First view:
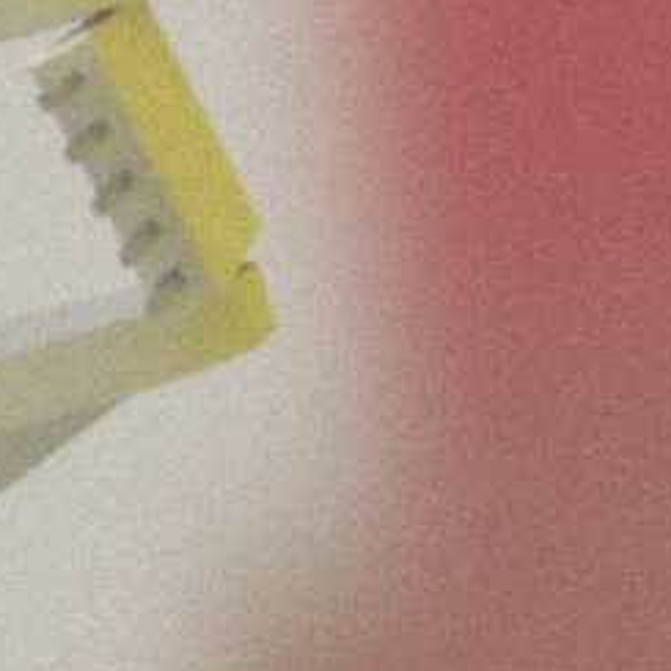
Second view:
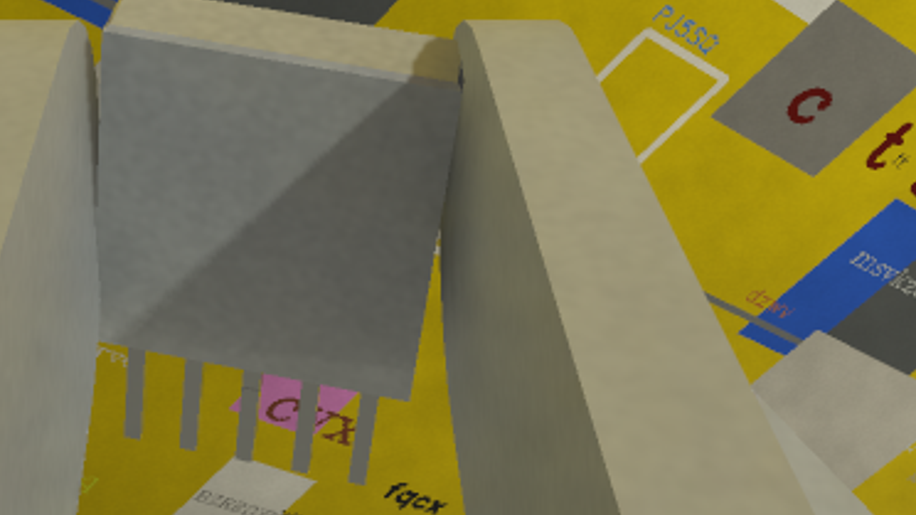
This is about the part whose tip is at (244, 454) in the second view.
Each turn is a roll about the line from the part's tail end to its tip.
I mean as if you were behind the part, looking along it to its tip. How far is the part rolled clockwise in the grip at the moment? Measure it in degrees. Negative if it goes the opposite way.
10
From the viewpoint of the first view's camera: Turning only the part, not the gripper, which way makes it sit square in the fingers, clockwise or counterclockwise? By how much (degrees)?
clockwise, 10°
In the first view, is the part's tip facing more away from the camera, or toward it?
toward
